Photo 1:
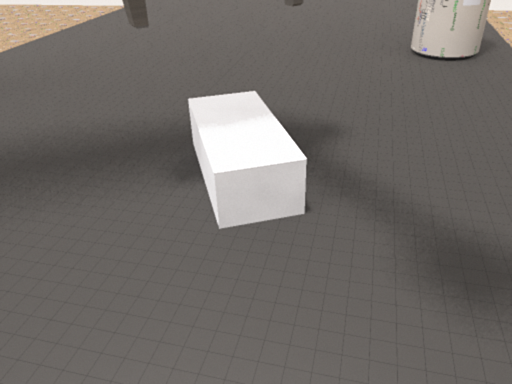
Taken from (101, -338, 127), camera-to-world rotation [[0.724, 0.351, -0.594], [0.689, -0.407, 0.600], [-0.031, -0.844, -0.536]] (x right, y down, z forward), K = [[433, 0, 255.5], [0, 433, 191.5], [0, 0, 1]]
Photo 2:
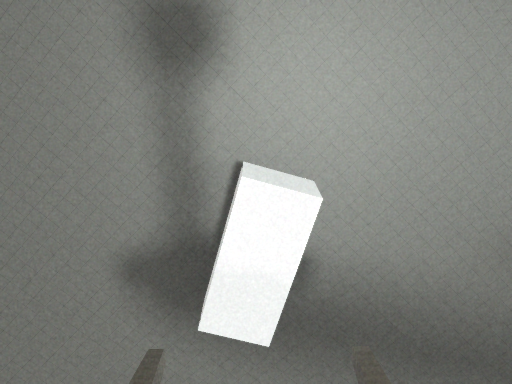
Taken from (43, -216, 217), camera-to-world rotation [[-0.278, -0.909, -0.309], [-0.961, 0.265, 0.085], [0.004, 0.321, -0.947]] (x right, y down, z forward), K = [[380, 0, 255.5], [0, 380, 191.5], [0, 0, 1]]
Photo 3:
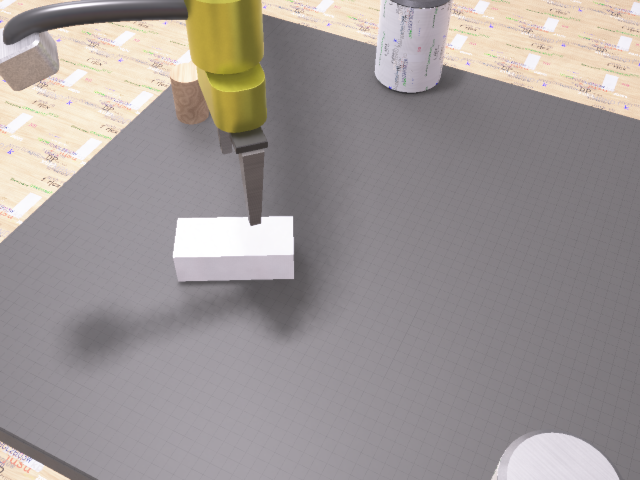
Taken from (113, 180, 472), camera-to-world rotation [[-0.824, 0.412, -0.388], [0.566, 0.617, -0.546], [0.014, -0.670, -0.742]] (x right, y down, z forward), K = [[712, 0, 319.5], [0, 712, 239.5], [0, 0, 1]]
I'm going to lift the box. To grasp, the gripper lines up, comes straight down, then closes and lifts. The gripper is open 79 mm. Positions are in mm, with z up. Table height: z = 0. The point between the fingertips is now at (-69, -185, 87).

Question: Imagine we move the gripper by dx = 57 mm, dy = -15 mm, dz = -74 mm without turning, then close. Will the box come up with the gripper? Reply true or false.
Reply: false

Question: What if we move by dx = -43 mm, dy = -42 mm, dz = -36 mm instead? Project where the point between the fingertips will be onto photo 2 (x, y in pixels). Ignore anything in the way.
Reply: (355, 349)

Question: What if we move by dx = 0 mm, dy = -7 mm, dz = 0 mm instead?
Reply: (275, 349)

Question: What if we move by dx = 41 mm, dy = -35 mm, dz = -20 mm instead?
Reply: (309, 227)

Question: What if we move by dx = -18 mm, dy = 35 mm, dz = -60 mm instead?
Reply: (209, 318)

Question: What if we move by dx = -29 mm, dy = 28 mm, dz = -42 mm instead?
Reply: (223, 351)

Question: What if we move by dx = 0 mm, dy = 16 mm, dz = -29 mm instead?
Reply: (227, 319)
